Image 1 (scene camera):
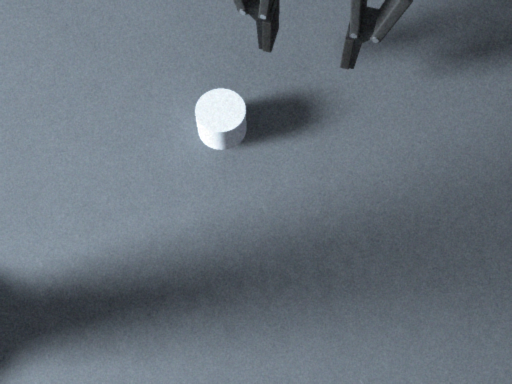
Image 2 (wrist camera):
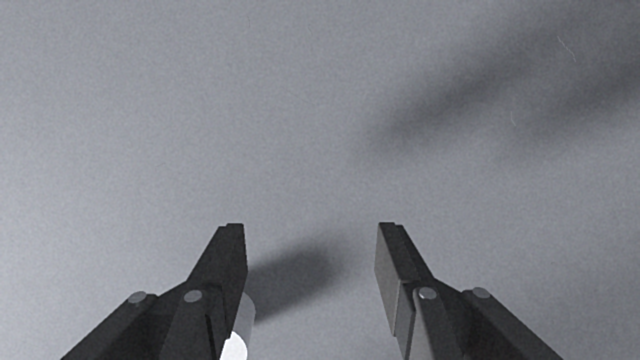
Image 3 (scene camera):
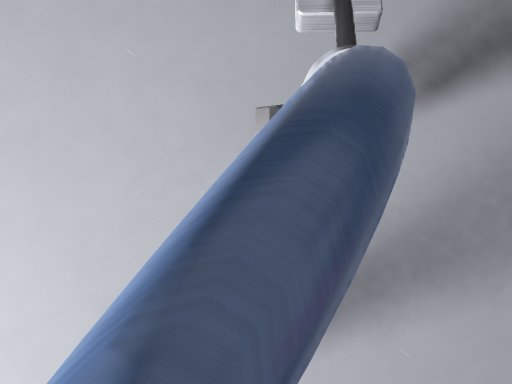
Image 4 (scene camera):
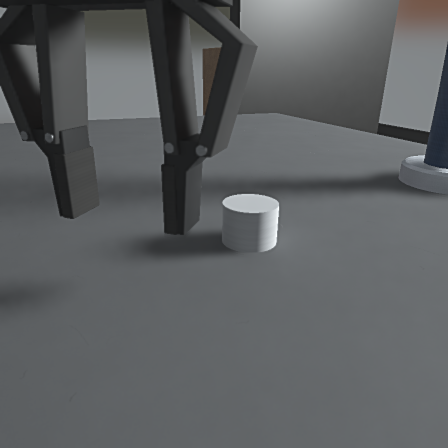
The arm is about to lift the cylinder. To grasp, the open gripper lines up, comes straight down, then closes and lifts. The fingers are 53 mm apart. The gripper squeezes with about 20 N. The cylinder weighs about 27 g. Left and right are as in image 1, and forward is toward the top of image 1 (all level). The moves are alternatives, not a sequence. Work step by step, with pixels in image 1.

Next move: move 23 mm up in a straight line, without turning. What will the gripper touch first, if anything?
Path of the gripper's tip: [308, 47] to [310, 28]
Height above the table: 34 mm to 57 mm
Nothing is in the way.
Answer: Nothing

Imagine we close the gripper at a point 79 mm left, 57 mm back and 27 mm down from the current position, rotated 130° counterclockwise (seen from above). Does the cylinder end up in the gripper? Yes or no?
Open fingertips: [192, 103] and [219, 158]
Their height above the table: 8 mm
Way in: clear.
The fingers overlap it by 20 mm from their tips.
Width at the pads: 36 mm
Once gripped, the pads press on it about 10° from head-on.
Weight: about 27 g
Center of mass: [221, 119], 12 mm horizontally from the middle of where it's gripped
The pads can hold that.
Answer: Yes

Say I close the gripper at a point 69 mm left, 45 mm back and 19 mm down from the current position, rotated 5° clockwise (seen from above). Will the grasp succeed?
Open fingertips: [186, 102] and [251, 122]
Their height above the table: 15 mm
Way in: clear.
The fingers overlap it by 12 mm from their tips.
Width at the pads: 37 mm
Once gripped, the pads press on it head-on.
Weight: about 27 g
Center of mass: [221, 119], 4 mm horizontally from the middle of where it's gripped
The pads can hold that.
Answer: Yes

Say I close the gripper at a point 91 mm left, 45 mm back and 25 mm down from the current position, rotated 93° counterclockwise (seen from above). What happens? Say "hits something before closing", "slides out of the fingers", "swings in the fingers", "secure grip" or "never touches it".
Open fingertips: [180, 146] and [198, 87]
Their height above the table: 9 mm
Way in: clear.
The fingers overlap it by 19 mm from their tips.
They meet a corner or a slope.
That's too steep for friction to hold.
Answer: slides out of the fingers

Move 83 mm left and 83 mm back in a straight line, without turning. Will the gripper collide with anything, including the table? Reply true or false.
Path of the gripper's tip: [308, 47] to [195, 145]
Height above the table: 34 mm to 34 mm
Nothing is in the way.
Answer: false

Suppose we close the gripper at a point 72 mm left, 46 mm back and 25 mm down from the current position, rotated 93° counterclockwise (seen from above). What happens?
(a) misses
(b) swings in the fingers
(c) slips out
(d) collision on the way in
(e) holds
Open fingertips: [206, 147] and [222, 88]
Their height above the table: 9 mm
Way in: clear.
The fingers overlap it by 19 mm from their tips.
Width at the pads: 37 mm
Once gripped, the pads press on it head-on.
Weight: about 27 g
Center of mass: [221, 119], 7 mm horizontally from the middle of where it's gripped
The pads can hold that.
Answer: e

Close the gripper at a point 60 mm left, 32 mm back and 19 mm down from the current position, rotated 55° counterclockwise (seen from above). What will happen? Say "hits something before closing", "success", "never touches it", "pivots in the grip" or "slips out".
Open fingertips: [203, 116] and [256, 78]
Their height above the table: 15 mm
Way in: a finger hits the cylinder at [210, 118].
Answer: hits something before closing
